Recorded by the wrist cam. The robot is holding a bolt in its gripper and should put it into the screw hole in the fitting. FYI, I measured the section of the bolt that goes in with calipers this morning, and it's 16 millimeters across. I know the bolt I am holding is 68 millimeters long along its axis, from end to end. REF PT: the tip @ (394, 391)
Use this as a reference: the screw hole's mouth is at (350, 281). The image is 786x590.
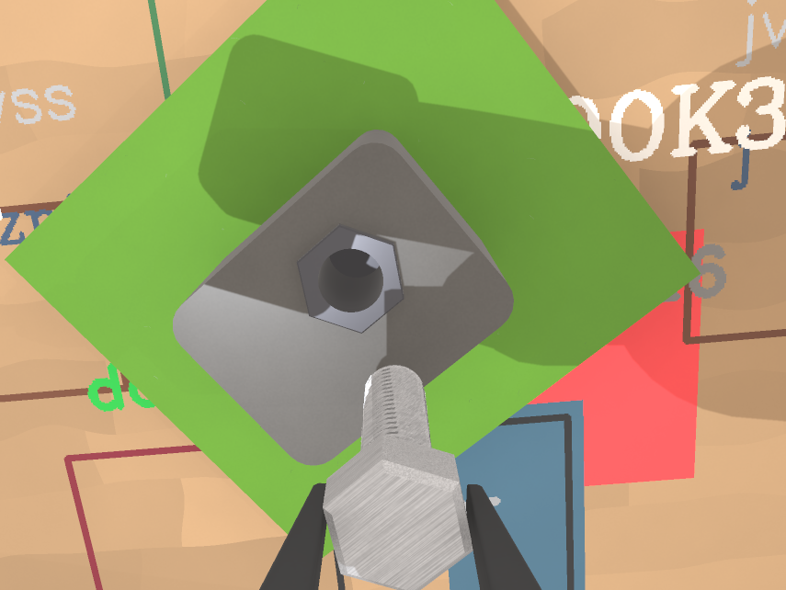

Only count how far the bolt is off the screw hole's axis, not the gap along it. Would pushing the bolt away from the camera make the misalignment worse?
Yes

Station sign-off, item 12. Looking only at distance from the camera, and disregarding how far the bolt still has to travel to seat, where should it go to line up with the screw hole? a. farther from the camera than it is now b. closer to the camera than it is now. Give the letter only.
b

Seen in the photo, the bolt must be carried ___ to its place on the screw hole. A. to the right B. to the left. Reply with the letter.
B

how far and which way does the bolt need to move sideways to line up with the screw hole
13.0 mm left

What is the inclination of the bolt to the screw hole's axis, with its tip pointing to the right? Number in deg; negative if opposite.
0
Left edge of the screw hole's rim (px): (318, 279)
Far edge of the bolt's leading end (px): (393, 417)
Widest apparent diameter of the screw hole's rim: 65 px
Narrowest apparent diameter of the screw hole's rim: 63 px
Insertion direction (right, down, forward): [0.02, -0.32, 0.95]

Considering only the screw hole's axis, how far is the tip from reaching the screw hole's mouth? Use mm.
Can't tell exactly from nearly end-on: probably 0 to 19 mm. A side view would settle it.
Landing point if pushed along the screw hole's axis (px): (394, 380)
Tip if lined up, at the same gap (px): (349, 288)
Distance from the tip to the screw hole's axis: 30.2 mm
